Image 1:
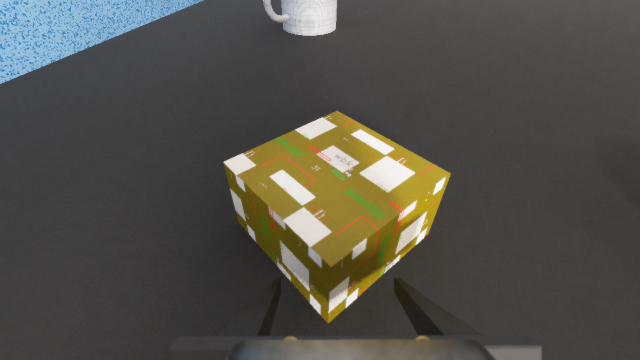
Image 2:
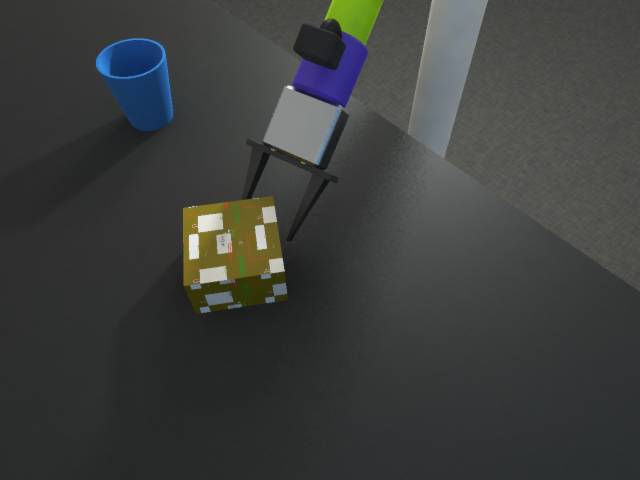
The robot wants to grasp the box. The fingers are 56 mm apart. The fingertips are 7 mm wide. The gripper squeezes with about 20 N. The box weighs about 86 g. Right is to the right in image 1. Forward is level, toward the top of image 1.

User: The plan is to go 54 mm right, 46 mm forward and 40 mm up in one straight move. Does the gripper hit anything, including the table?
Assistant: Yes.
